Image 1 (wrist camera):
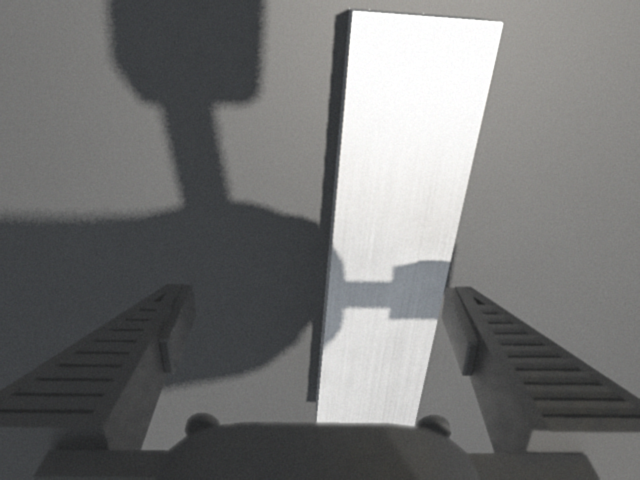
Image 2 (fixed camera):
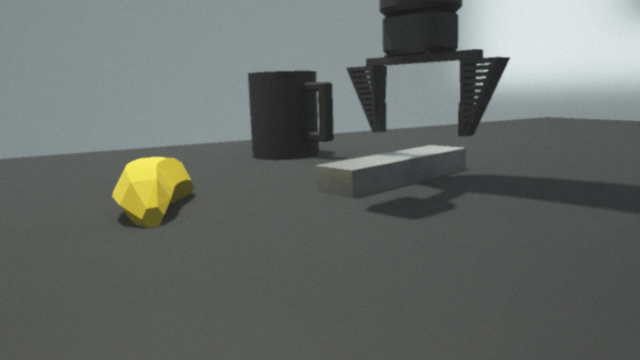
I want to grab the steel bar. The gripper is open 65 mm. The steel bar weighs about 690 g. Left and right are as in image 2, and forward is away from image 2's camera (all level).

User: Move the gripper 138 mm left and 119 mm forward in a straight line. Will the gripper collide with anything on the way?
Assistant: No.
